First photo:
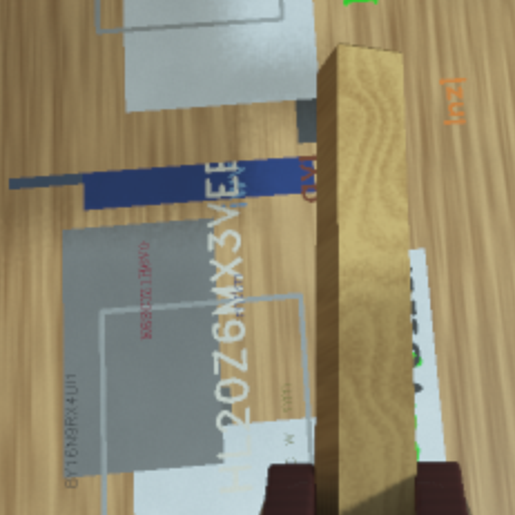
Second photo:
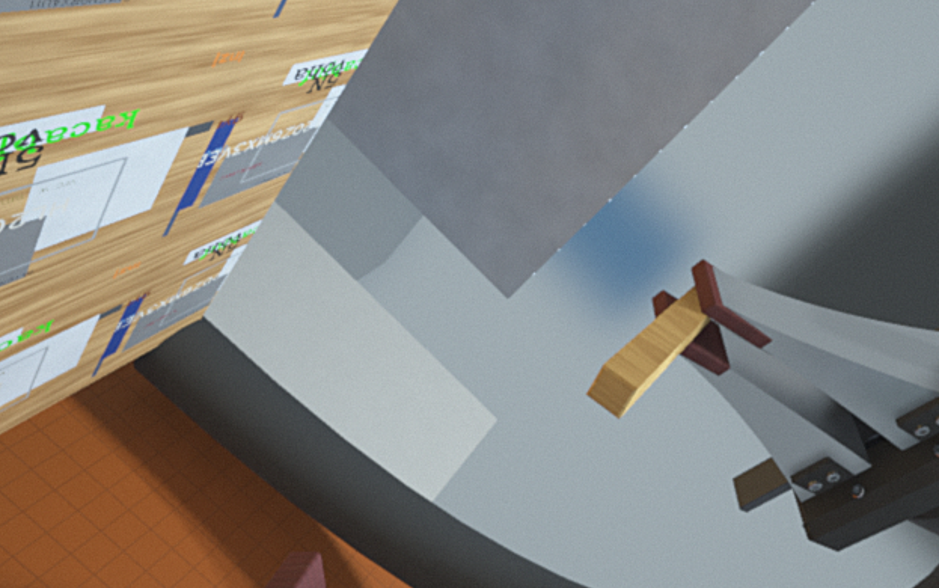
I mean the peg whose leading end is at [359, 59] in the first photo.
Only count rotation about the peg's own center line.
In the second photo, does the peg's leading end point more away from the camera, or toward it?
Toward
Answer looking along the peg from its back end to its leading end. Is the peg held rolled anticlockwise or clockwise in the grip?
Clockwise
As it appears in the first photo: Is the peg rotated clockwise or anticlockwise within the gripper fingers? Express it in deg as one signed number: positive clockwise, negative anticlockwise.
+19.6
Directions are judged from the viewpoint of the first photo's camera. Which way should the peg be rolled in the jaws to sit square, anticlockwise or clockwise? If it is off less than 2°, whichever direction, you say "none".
Anticlockwise
